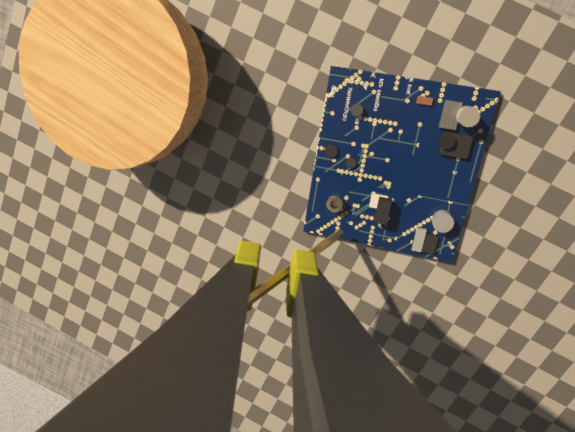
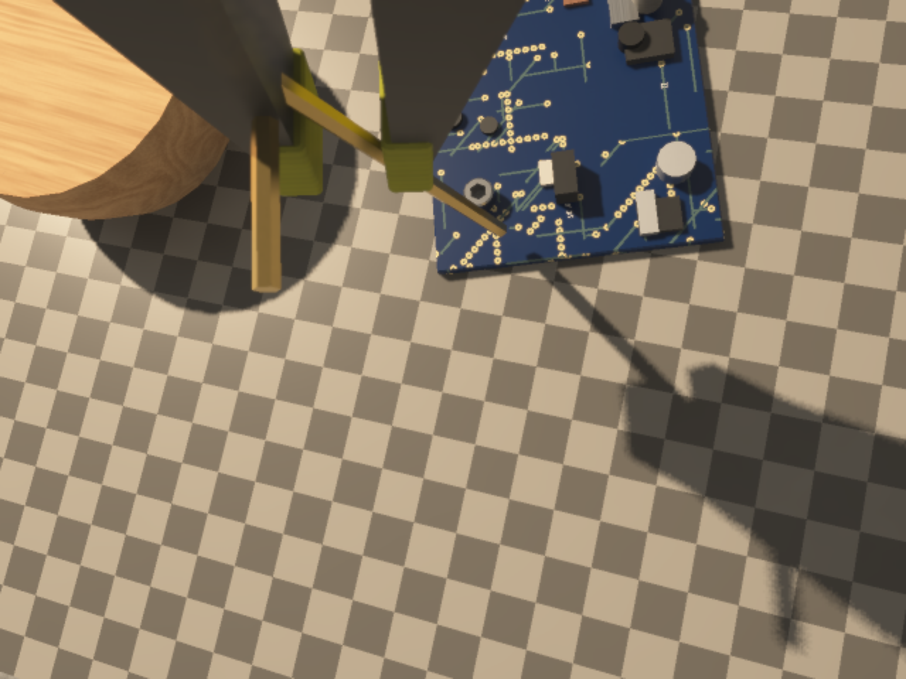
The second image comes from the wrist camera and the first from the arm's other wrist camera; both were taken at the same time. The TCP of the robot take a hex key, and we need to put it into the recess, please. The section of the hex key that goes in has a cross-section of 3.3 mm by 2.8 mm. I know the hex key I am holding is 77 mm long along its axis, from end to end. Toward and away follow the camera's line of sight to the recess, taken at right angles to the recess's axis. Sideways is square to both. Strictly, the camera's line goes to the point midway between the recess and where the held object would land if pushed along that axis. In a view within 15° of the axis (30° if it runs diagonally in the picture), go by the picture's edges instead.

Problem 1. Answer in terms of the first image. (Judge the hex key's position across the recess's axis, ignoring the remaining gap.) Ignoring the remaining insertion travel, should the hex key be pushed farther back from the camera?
No.
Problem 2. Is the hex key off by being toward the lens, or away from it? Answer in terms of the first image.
Away from the lens, 9.5 mm.
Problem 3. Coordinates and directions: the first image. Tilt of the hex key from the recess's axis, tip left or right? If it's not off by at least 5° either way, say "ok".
right
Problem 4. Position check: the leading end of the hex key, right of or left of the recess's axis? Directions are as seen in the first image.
right
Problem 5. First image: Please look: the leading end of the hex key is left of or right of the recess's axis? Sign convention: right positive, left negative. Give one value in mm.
6.3
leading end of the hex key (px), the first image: (340, 232)
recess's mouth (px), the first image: (334, 204)
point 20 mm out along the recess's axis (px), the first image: (328, 218)
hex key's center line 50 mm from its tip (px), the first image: (283, 274)
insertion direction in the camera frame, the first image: [0.21, -0.27, 0.94]
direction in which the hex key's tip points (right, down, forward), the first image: [0.45, -0.22, 0.87]
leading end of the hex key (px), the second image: (500, 230)
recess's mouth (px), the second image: (478, 191)
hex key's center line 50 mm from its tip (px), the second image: (375, 149)
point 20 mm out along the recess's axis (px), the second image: (461, 155)
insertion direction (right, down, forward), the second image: [0.20, 0.15, 0.97]
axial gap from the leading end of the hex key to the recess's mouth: 2.5 mm
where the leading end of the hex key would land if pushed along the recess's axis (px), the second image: (502, 233)
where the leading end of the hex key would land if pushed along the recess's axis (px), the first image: (341, 231)
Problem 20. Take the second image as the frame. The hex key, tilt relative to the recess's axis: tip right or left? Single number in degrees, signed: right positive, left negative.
14
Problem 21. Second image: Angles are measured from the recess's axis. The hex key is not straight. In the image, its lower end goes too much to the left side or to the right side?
right
